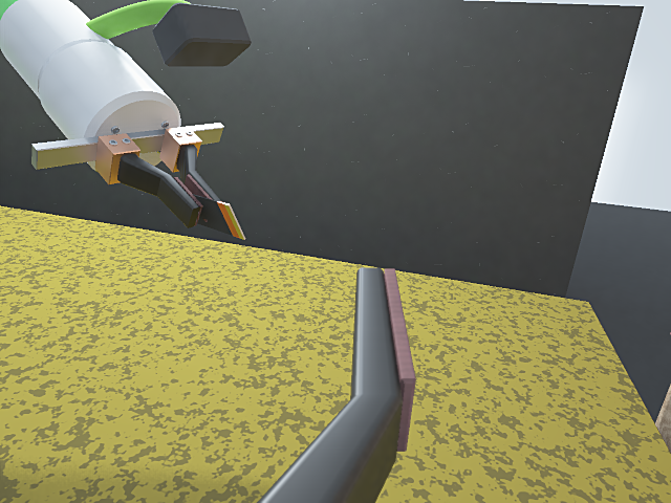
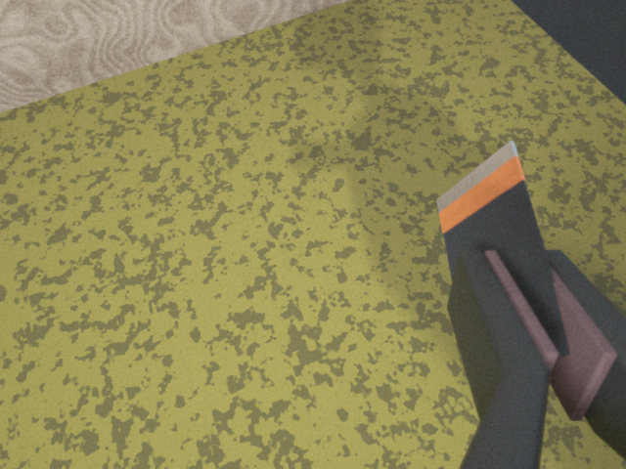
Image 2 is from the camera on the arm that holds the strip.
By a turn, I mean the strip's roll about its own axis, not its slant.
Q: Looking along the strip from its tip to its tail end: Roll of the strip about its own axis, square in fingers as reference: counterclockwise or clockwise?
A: Counterclockwise
